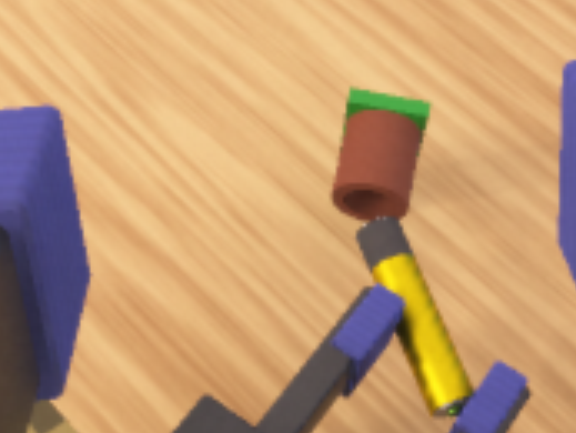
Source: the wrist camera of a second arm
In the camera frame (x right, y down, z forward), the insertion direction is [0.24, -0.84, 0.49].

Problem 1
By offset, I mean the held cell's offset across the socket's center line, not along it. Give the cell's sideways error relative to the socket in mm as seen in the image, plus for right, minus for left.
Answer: +2.6 mm
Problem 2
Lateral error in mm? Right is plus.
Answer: 2.6 mm
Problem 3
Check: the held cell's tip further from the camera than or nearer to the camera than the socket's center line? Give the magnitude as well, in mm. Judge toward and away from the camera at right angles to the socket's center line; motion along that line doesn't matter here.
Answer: 2.3 mm further
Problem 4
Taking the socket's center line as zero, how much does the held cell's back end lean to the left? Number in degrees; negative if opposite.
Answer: -31
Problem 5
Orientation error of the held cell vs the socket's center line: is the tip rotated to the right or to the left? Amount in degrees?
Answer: 31° left
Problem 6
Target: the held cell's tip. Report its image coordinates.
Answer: [376, 227]
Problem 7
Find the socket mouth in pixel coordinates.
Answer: [369, 203]
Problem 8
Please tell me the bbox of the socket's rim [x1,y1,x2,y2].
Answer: [343, 189, 396, 217]
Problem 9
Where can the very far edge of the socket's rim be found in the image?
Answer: [367, 216]
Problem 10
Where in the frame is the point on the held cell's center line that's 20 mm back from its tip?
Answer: [410, 306]
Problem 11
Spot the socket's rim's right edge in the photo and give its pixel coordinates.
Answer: [395, 208]
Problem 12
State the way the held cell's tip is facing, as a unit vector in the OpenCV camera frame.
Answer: [-0.29, -0.82, 0.49]
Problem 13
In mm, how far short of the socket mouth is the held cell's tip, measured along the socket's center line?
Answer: 4.5 mm
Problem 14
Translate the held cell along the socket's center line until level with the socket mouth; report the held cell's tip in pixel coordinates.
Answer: [379, 210]
